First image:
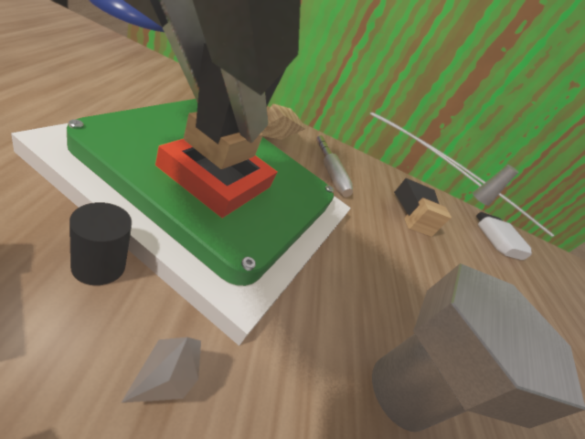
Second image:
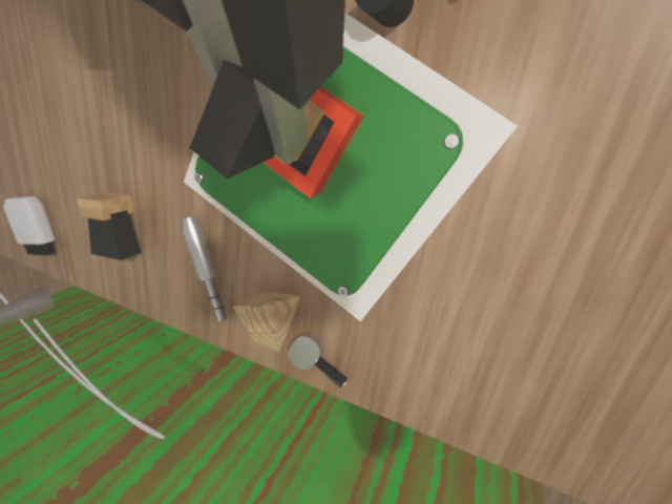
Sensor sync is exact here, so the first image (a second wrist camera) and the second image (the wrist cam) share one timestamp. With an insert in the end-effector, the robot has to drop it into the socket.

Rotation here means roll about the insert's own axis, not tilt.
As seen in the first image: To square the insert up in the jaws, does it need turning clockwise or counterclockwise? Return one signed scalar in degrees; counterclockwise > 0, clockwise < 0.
4

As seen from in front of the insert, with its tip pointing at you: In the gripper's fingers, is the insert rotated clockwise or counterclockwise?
Counterclockwise

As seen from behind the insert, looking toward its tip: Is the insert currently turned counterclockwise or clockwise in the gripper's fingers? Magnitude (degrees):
4° clockwise
